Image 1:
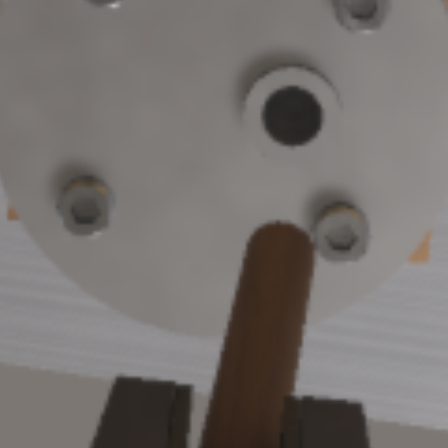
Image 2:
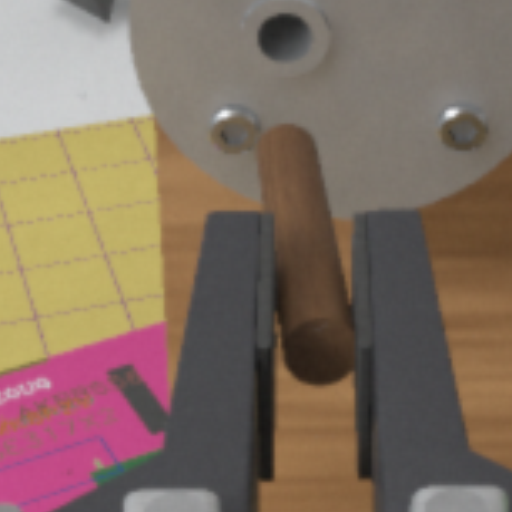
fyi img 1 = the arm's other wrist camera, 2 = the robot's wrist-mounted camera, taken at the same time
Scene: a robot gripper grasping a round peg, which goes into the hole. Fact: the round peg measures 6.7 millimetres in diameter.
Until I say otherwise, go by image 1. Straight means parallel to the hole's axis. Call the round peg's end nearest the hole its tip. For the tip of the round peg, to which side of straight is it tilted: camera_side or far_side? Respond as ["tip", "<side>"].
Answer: ["tip", "camera_side"]
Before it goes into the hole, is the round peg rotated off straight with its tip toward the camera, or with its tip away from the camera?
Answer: It's rotated with its tip toward the camera.
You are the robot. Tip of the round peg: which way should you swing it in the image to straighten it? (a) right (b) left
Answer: b
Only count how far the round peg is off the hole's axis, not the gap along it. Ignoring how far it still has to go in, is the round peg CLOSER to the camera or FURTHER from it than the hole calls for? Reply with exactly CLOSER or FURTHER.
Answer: FURTHER
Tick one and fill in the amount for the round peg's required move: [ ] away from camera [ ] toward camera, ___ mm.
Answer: Toward camera, 2.4 mm
